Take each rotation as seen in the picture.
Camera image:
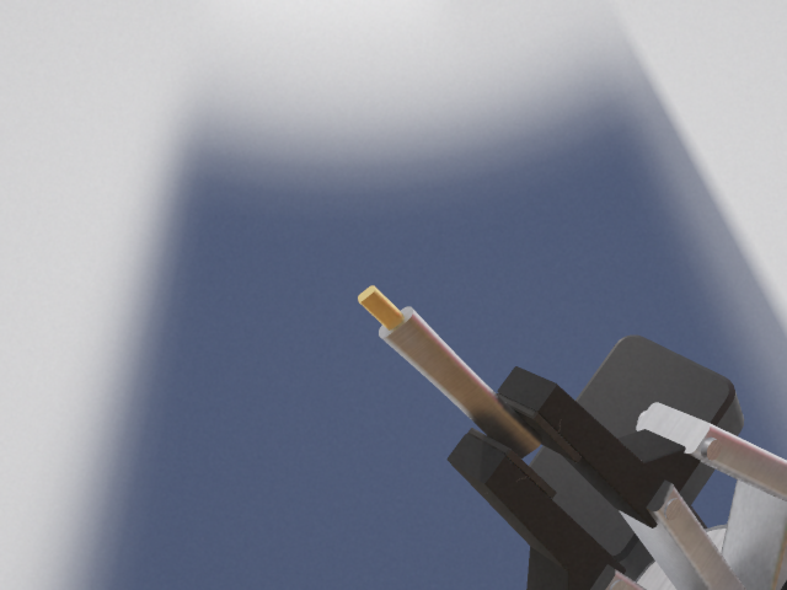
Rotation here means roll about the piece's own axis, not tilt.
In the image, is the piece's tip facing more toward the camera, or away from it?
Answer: Toward
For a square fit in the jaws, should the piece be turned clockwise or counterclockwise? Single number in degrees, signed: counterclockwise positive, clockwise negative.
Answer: 27
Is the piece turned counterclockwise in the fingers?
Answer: No
